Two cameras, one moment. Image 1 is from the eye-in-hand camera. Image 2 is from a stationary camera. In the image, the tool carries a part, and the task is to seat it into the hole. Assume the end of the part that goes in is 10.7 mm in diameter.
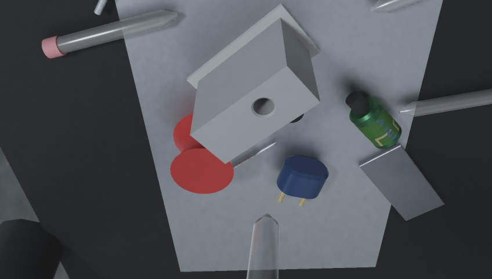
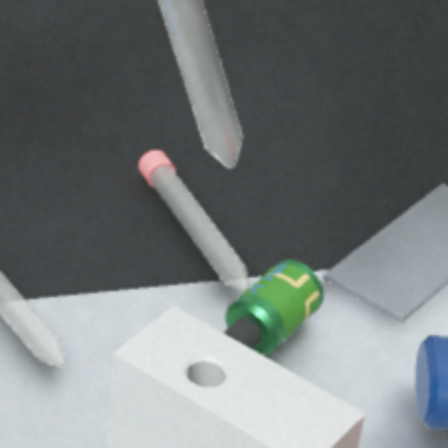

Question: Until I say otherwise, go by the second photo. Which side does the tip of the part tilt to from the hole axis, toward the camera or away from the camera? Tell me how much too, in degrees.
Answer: away, 11°

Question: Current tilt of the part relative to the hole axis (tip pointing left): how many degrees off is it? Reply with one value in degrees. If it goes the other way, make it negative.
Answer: -17

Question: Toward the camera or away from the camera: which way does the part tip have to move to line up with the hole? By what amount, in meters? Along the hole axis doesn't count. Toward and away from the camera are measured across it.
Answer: away, 0.0011 m

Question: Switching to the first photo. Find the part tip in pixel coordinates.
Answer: [267, 216]

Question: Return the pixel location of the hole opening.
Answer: [263, 107]

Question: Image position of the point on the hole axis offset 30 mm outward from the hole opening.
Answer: [265, 142]

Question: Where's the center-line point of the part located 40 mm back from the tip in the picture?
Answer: [262, 275]

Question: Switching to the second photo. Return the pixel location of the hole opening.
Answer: [206, 371]

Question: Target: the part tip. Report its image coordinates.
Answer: [231, 165]

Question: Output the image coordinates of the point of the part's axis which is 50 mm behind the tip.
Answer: [189, 29]

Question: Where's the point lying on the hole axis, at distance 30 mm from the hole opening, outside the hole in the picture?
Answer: [215, 298]

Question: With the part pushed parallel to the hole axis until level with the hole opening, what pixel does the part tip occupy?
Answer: [205, 373]

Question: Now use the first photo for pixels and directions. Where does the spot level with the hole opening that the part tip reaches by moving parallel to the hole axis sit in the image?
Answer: [262, 107]

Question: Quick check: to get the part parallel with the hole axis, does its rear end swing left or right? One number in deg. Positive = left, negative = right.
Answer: -4

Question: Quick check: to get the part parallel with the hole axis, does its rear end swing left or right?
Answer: right

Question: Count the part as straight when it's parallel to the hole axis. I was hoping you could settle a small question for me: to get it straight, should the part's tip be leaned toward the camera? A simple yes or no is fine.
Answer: Yes

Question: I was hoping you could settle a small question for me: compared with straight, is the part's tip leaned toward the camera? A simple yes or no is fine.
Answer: No

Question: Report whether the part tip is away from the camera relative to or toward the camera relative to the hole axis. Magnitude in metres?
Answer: toward, 0.0007 m
